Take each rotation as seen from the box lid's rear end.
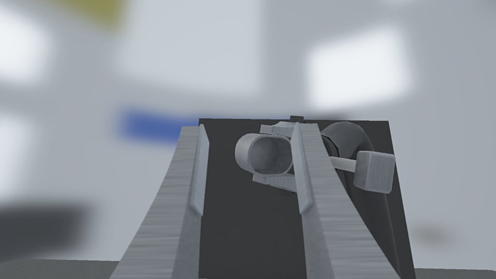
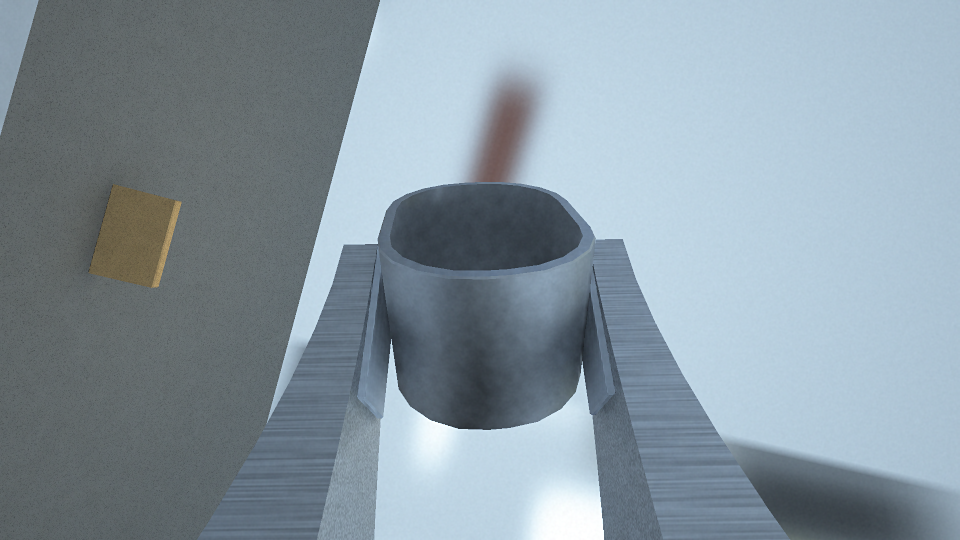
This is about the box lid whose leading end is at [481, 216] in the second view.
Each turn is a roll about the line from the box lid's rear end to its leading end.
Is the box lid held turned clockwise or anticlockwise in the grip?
clockwise
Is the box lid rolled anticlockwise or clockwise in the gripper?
clockwise
